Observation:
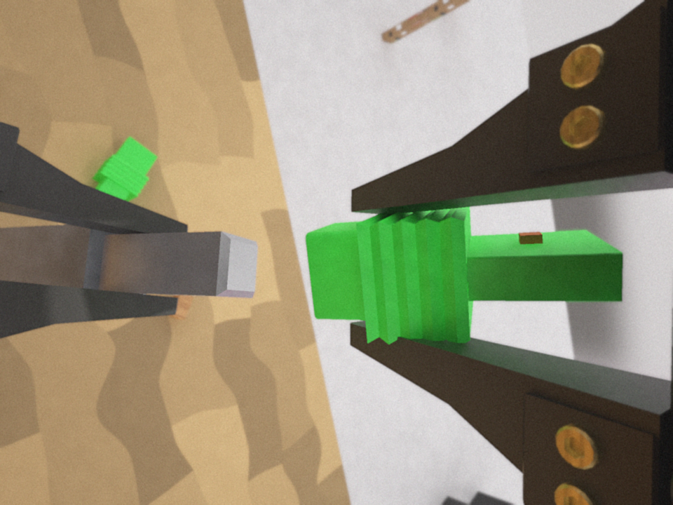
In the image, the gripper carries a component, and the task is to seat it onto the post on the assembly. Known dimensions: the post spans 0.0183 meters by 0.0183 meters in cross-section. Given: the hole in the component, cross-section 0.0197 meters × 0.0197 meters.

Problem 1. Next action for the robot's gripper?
Roll the component 19° clockwise, as seen from its rear end. Then guide it straight on.
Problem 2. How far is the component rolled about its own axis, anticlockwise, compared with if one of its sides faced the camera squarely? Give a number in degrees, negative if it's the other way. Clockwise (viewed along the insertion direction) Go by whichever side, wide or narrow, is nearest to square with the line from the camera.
13
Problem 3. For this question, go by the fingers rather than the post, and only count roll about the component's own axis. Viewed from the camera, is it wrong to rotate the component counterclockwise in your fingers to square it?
Yes
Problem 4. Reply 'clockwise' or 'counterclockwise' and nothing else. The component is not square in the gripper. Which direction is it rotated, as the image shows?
counterclockwise
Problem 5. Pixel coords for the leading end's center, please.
(325,267)
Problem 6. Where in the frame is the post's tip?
(243,266)
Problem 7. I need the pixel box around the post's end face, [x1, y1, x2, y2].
[226, 239, 257, 291]
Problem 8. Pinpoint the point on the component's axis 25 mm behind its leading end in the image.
(417,265)
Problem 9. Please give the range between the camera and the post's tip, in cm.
12.2 cm
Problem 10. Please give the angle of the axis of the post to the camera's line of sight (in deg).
56°
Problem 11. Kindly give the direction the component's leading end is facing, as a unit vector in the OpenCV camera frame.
[-0.93, 0.04, 0.36]
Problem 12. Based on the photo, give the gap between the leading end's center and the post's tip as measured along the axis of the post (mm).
26.7 mm
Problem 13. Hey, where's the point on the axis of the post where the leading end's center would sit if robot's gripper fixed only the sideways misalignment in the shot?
(326,267)
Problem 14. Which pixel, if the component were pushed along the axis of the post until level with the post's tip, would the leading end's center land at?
(243,267)
